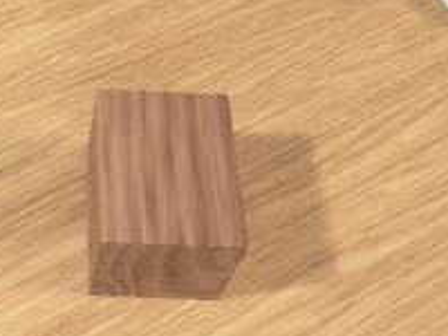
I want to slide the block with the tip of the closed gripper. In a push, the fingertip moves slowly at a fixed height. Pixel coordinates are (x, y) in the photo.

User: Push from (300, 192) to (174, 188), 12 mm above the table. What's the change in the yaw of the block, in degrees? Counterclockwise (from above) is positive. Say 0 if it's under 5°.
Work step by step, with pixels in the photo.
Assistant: In the photo, it goes mostly left.
The center of mass is at (158, 195). Projected to the push's height, it's at (153, 209).
The push's line passes above the center of mass.
Pushing left, above the center of mass, turns it counterclockwise.
Answer: 31
